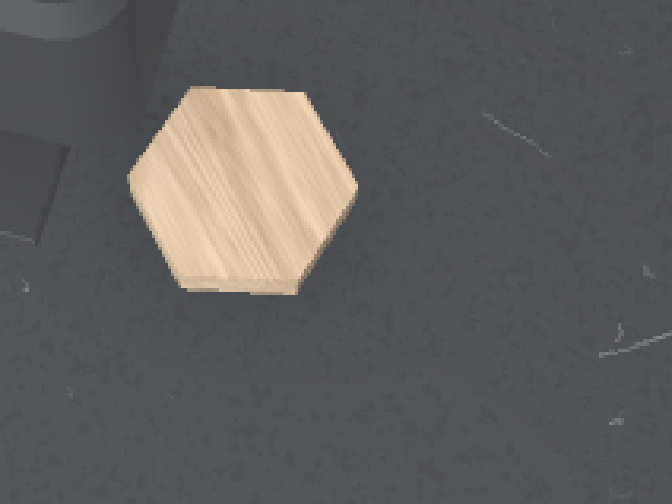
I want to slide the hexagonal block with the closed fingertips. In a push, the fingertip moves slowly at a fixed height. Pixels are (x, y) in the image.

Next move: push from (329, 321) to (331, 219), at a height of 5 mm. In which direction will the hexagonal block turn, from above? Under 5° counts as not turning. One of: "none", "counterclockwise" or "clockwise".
counterclockwise
